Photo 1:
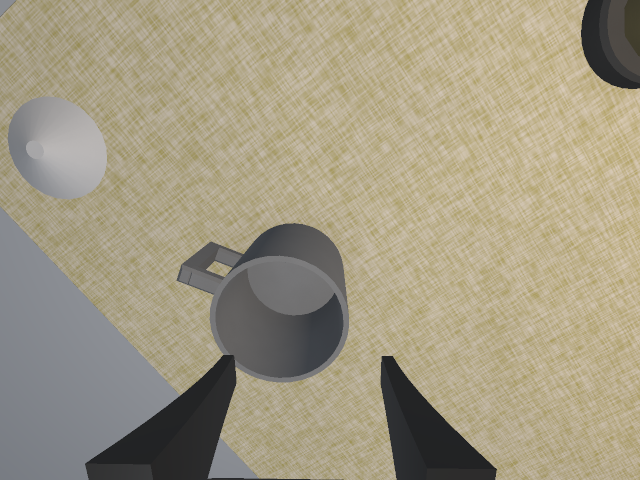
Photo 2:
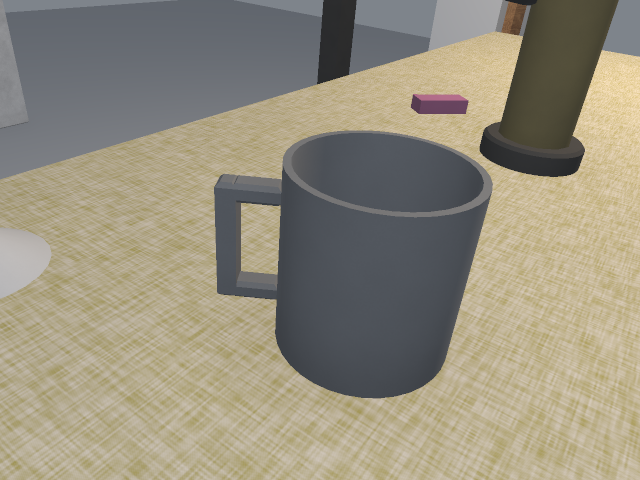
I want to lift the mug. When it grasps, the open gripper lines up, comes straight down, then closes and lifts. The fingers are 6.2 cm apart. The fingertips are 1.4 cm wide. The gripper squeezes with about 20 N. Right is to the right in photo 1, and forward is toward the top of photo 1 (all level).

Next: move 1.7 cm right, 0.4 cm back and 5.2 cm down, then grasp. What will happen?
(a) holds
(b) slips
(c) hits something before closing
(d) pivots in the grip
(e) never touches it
e

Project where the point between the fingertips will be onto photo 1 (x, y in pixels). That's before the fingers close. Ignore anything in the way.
(342, 319)

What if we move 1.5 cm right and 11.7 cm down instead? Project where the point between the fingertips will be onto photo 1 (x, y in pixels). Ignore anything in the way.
(337, 272)

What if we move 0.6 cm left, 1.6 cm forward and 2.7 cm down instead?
(298, 305)

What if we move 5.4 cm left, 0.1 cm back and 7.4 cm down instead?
(229, 296)

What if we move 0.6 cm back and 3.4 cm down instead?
(311, 338)

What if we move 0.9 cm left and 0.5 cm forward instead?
(286, 359)

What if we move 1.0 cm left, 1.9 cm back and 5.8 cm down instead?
(296, 336)

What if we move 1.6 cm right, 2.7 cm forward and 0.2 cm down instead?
(347, 310)

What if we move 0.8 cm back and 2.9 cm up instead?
(302, 440)
